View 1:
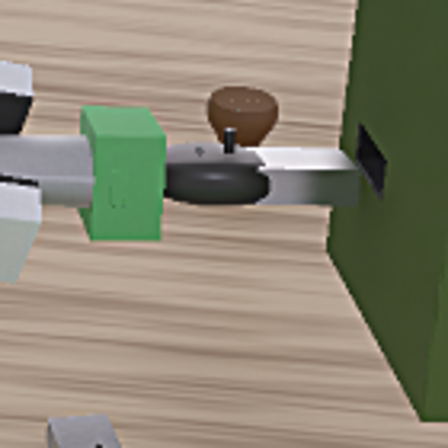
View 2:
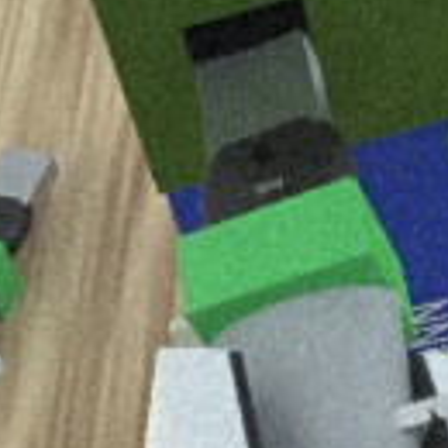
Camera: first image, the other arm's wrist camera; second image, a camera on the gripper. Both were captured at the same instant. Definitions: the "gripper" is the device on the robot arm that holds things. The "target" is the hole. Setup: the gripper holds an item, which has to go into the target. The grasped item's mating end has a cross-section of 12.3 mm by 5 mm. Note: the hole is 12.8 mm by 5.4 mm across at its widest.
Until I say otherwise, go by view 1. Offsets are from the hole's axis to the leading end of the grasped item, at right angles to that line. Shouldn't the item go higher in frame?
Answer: Yes
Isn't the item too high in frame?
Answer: No
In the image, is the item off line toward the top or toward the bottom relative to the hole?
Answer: Toward the bottom
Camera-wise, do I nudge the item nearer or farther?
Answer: nearer
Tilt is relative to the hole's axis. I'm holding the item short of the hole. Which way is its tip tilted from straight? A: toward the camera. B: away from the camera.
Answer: A
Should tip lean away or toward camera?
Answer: away
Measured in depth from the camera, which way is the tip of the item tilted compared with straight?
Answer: Toward the camera
